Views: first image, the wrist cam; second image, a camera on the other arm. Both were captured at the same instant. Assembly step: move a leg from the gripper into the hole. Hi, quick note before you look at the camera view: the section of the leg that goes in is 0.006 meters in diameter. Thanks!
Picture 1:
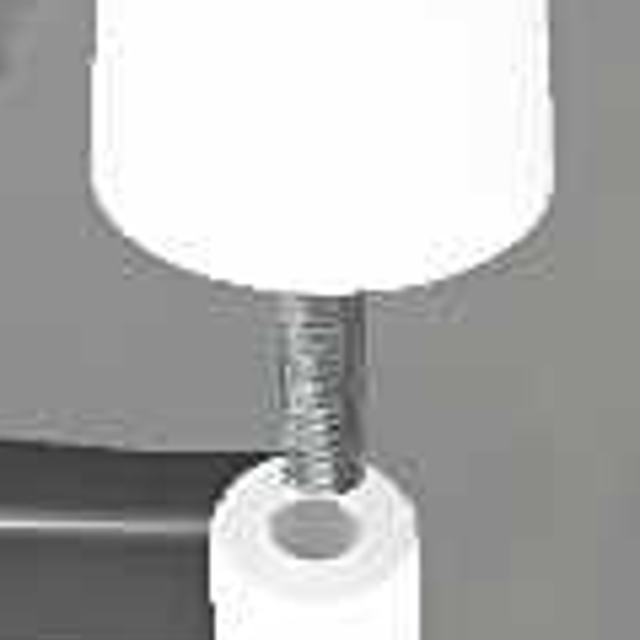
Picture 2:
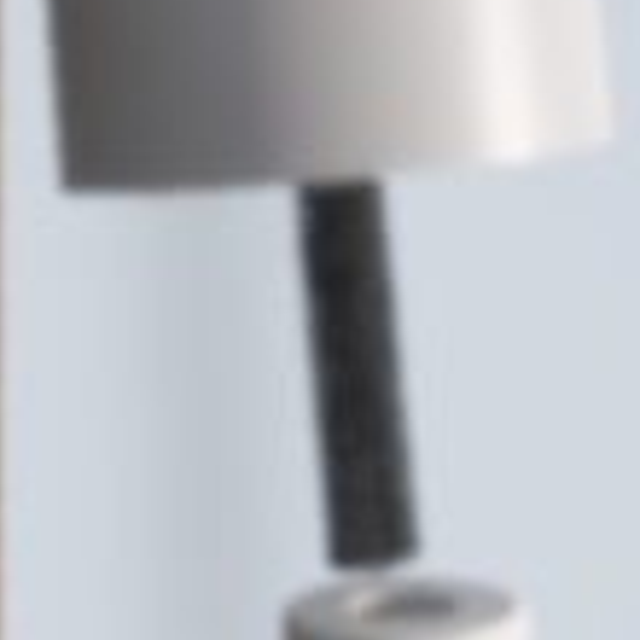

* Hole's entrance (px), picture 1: (314,524)
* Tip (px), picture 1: (323,474)
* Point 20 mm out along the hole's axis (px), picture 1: (311,268)
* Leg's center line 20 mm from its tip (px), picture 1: (321,204)
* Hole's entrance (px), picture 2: (404,605)
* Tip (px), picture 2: (374,561)
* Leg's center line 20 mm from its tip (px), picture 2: (341,219)
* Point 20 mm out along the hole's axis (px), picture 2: (402,262)
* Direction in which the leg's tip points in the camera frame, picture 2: [0.09, 0.98, 0.19]
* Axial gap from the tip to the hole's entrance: 2 mm
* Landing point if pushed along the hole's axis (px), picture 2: (374,602)
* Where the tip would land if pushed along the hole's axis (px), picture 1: (323,504)

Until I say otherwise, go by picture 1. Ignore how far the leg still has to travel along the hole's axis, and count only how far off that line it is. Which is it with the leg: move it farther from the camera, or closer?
Move it closer to the camera, 2 mm.

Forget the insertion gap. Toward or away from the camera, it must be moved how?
Toward the camera

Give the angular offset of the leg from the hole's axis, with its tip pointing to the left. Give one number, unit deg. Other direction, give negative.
0.3

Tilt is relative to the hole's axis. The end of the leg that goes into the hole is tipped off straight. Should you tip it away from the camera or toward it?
away

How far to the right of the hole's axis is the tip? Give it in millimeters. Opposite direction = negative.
1

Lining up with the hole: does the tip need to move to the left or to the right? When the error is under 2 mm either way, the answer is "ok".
ok
